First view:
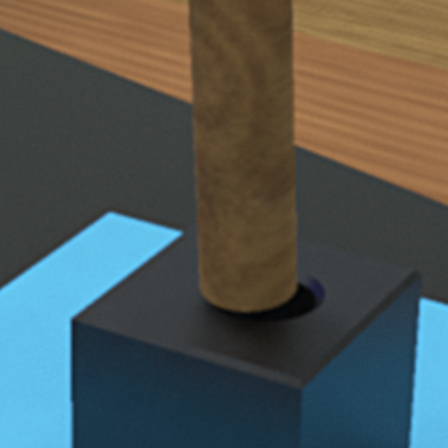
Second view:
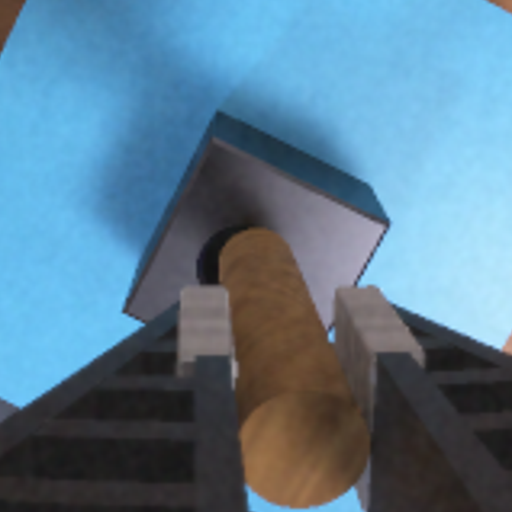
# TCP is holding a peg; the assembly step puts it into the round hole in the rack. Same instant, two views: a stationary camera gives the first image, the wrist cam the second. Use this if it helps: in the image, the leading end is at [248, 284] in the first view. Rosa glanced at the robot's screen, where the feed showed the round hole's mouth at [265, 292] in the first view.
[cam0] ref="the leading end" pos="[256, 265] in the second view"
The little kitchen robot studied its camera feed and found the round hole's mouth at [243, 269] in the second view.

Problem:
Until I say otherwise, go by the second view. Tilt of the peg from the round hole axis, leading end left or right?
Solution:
left
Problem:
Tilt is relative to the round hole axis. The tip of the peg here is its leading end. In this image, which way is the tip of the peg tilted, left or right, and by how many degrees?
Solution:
Left, 3 degrees
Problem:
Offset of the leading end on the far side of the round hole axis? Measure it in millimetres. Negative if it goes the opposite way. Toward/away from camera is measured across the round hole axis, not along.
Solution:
-1.4
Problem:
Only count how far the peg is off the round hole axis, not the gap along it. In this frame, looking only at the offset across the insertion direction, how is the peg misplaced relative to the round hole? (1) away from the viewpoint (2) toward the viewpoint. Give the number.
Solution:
2
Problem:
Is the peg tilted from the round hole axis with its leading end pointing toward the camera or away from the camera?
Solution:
away
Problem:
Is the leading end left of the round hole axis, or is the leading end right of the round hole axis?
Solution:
right
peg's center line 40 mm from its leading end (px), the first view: [241, 27]
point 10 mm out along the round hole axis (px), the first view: [267, 229]
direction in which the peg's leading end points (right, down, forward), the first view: [0.03, 0.87, 0.50]
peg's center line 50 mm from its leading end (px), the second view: [279, 357]
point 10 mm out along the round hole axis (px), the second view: [242, 287]
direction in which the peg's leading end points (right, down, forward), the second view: [-0.04, -0.03, 1.00]
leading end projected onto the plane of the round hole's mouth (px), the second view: [256, 261]
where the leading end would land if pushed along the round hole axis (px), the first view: [248, 296]
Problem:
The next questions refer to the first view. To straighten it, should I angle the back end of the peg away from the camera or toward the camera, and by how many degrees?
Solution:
Away from the camera, 4 degrees
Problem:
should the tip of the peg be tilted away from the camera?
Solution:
no
